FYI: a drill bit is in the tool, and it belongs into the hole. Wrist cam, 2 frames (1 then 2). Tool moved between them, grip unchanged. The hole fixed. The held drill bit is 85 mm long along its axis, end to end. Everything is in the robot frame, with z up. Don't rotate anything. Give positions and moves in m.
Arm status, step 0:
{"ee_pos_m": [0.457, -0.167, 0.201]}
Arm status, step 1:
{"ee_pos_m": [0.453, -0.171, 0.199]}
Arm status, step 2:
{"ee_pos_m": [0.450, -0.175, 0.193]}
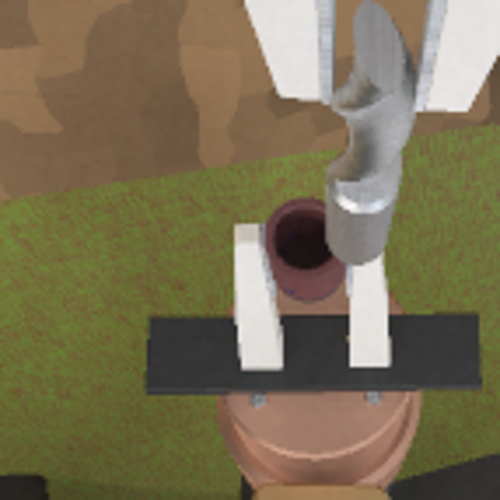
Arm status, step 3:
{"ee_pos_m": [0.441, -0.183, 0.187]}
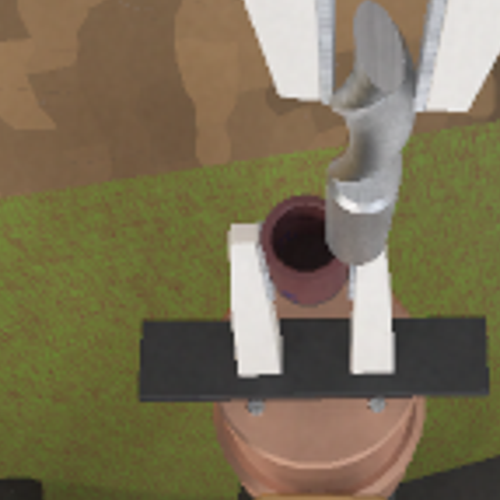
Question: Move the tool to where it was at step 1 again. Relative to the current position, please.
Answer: [0.012, 0.012, 0.012]
